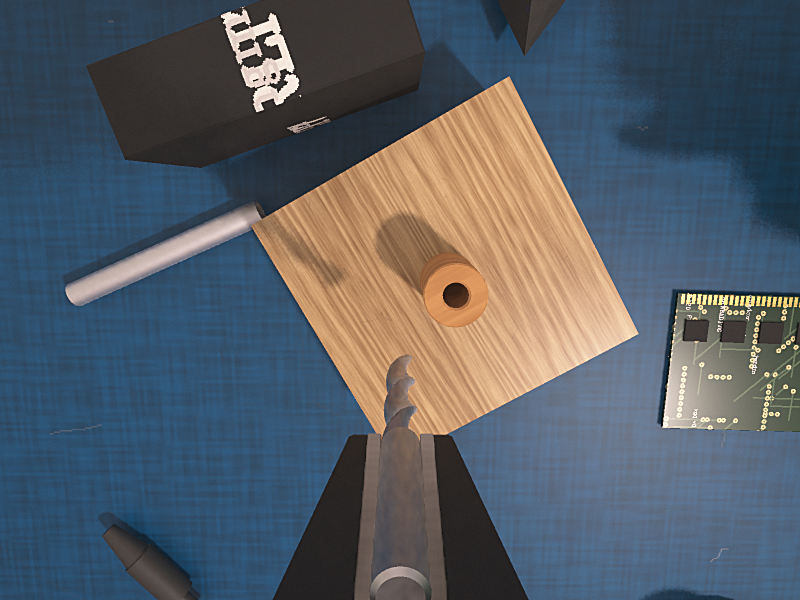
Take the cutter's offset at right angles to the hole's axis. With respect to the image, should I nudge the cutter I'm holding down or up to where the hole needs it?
up
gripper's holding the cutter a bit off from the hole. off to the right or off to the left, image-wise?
to the left
